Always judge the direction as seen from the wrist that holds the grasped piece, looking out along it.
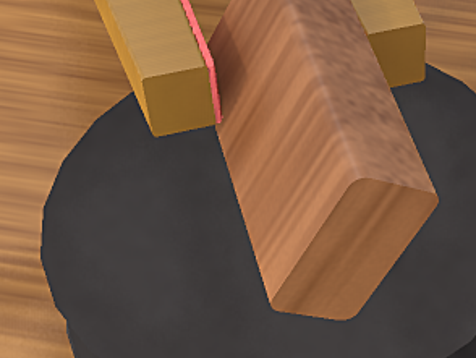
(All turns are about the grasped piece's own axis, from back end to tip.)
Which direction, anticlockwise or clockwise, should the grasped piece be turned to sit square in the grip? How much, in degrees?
31° clockwise
